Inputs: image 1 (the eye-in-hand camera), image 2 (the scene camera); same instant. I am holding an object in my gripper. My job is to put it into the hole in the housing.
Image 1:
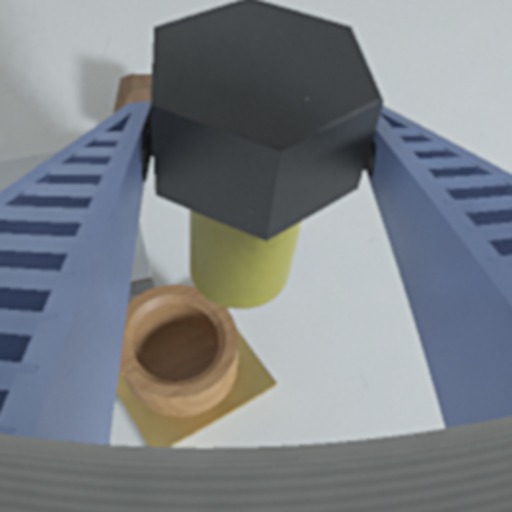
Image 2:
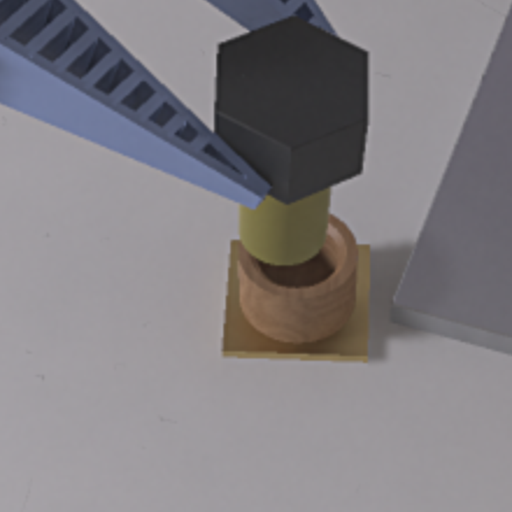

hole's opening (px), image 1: (174, 338)
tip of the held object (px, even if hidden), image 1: (239, 268)
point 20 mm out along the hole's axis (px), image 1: (169, 310)
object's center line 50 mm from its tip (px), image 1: (256, 115)
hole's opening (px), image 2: (298, 251)
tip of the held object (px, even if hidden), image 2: (282, 231)
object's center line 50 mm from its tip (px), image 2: (290, 113)
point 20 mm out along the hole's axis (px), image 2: (298, 205)
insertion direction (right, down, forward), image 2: [-0.03, 0.57, 0.82]
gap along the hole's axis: 29.9 mm
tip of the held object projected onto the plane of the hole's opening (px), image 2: (282, 299)
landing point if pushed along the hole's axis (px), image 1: (237, 318)
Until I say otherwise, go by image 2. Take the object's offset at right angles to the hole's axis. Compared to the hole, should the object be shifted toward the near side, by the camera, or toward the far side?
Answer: Toward the far side, 18.1 mm.
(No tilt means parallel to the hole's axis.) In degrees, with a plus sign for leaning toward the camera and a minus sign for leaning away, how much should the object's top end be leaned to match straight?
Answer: -5.0°
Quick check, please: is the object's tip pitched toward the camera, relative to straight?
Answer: No
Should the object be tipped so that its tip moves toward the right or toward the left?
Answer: Its tip should move toward the right.
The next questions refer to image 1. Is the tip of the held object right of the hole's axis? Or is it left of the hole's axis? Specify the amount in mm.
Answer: right, 17.9 mm
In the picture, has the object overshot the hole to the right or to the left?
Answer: It has overshot to the right.
